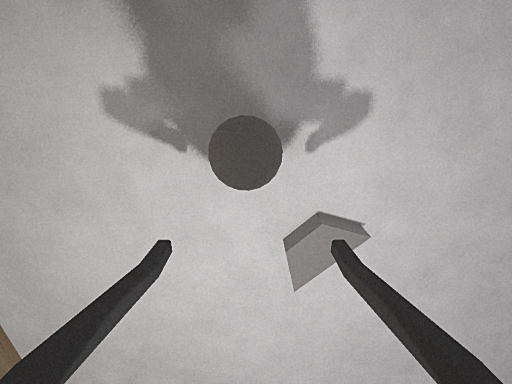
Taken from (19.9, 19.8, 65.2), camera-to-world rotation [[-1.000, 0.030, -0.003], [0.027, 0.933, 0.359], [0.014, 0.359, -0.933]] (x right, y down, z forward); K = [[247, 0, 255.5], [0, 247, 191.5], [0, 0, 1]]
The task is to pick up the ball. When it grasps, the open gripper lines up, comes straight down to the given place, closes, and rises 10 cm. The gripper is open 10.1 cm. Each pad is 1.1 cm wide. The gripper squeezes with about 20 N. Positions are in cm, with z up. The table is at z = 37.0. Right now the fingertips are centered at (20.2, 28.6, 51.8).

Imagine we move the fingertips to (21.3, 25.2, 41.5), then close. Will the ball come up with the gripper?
Yes

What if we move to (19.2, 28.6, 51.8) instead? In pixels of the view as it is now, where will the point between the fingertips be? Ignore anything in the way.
(266, 246)

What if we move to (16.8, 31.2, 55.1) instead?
(314, 318)

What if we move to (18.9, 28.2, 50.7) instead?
(269, 231)

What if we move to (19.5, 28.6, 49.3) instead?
(260, 226)
